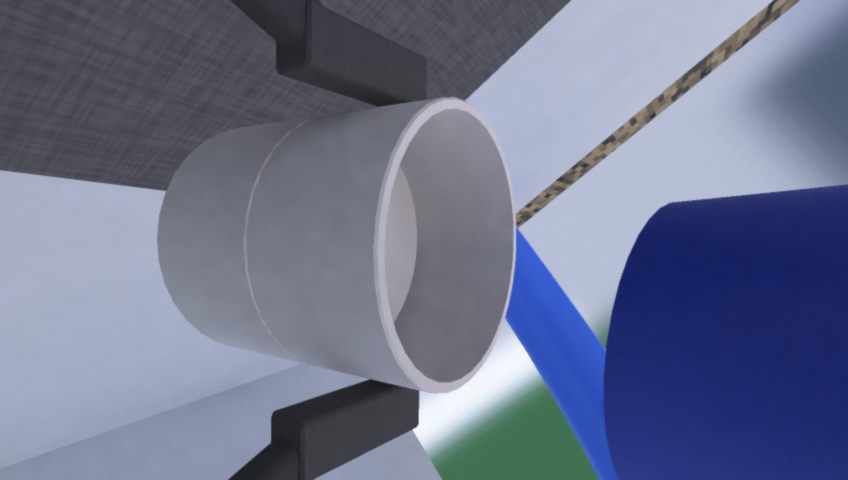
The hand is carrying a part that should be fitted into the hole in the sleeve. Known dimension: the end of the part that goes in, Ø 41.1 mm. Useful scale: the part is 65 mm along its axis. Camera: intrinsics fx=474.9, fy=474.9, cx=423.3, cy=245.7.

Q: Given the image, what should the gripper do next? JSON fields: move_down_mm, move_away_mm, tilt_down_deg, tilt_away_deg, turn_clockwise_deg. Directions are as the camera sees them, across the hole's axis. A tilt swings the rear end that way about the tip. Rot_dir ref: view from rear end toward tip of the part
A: {"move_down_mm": -13.3, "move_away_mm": 1.2, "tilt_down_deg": -2, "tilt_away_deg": 15, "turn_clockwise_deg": 0}
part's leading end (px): (672, 348)
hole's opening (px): (464, 246)
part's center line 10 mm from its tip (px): (757, 364)
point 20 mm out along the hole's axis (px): (575, 250)
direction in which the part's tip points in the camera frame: [-0.68, -0.05, 0.73]
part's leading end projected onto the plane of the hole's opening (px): (455, 319)
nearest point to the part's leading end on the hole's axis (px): (677, 254)
